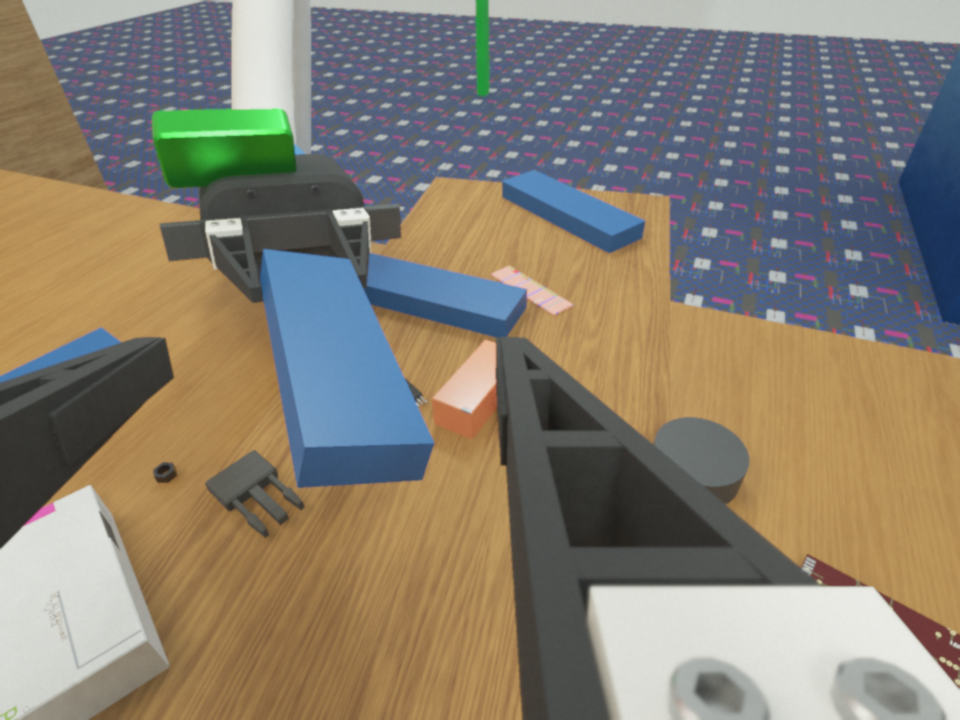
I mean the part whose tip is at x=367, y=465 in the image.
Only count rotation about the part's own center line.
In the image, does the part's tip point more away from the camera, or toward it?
toward
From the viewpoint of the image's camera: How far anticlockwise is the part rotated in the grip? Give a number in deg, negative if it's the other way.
-14
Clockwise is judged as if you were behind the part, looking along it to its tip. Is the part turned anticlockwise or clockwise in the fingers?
anticlockwise
